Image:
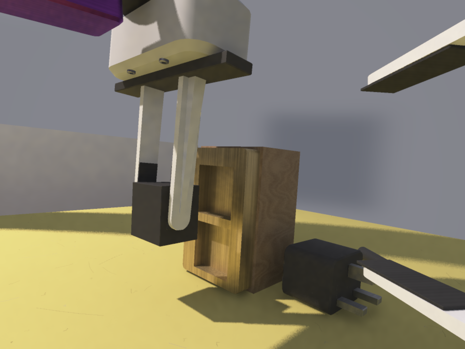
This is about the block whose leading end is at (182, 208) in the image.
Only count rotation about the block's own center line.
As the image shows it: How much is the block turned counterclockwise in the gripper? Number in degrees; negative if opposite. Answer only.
2.0

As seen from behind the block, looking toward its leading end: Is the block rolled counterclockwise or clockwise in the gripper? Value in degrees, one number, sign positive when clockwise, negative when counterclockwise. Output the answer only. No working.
-2.0

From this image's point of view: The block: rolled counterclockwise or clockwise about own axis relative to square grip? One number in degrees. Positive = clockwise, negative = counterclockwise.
-2.0
